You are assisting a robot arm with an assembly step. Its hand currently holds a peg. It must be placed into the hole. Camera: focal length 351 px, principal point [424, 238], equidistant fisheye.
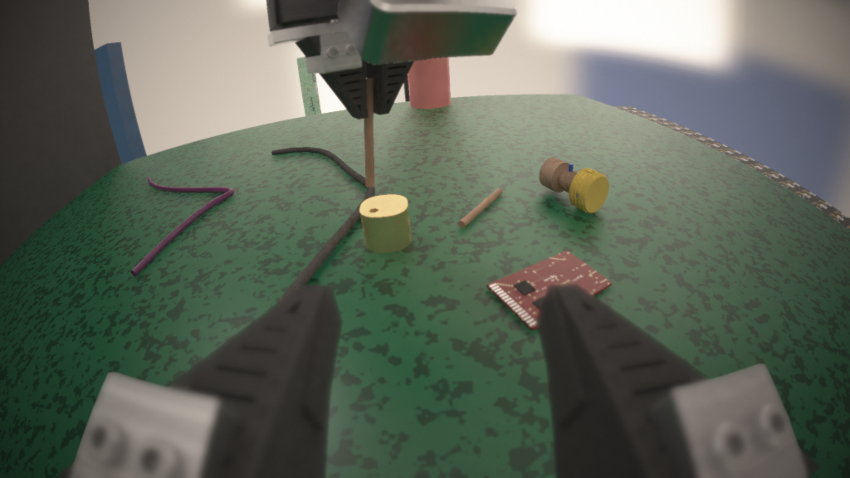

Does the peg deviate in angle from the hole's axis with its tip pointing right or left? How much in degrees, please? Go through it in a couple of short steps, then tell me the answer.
Tip at [370, 185]
50 mm back along its center line: [368, 91]
If it were straight, that would be at [358, 92]
The difference has a component of 10.3 px right
At about 2.04 px/mm, that's 10.3 / 2.04 = 5.0 mm
Its top leans asin(5.0 / 50) = 6° that way, so its tip points left
Answer: Left, 6 degrees

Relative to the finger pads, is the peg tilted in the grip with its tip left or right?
Left
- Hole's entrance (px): [373, 210]
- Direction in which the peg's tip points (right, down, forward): [-0.03, 0.88, 0.47]
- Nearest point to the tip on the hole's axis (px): [370, 185]
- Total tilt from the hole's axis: 6 degrees
